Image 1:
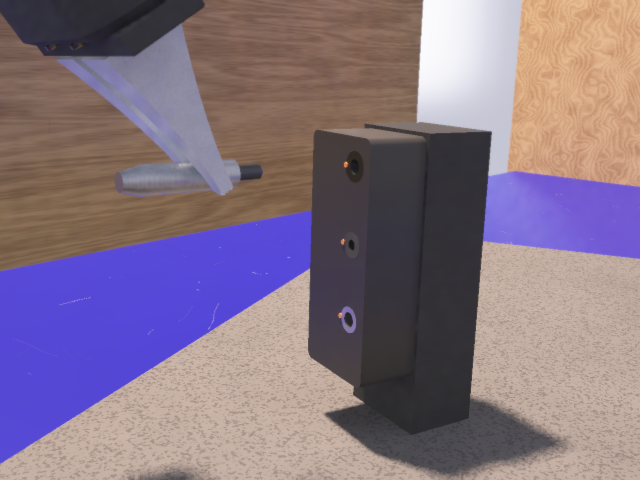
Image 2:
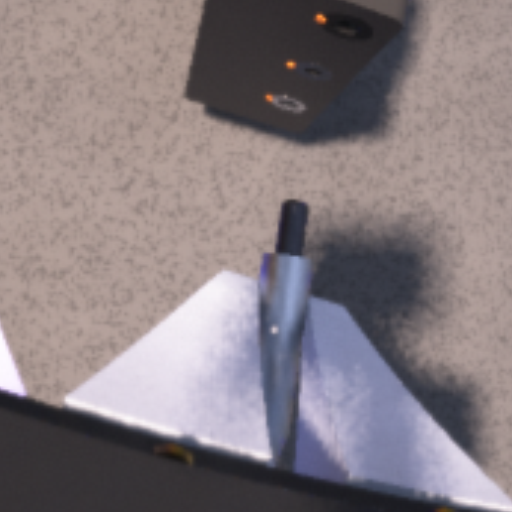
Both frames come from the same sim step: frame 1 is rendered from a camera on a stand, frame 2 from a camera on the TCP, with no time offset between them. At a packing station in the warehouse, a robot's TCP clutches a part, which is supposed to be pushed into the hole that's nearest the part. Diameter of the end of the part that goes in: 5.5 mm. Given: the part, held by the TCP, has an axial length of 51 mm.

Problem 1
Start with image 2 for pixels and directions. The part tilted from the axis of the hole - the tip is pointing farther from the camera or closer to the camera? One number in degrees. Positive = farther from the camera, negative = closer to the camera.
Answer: -1
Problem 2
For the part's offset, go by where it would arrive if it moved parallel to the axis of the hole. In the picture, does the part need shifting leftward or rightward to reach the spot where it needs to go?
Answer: It needs shifting rightward.
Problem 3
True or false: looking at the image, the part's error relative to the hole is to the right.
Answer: False
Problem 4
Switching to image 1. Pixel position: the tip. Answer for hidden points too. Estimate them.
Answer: (259, 171)
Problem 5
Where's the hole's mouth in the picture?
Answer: (354, 166)
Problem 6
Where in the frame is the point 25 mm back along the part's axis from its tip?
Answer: (195, 176)
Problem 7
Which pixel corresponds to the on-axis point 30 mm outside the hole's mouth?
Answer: (283, 170)
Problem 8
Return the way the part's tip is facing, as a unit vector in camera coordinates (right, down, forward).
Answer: [0.79, -0.12, 0.61]
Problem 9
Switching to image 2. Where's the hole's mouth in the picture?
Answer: (346, 27)
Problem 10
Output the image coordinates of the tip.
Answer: (296, 201)
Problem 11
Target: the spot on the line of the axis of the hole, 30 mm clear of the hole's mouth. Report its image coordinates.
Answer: (311, 160)
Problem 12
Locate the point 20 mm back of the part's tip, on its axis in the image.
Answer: (281, 304)
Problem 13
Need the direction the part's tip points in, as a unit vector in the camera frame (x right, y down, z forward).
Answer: [0.14, -0.98, 0.12]
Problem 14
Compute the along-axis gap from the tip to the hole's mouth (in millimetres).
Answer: 39
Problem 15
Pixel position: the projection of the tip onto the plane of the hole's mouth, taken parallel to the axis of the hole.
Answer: (342, 25)
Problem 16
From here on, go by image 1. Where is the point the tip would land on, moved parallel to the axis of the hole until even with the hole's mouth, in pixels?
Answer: (353, 166)
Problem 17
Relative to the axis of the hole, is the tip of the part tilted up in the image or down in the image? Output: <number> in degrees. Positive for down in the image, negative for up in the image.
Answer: -1
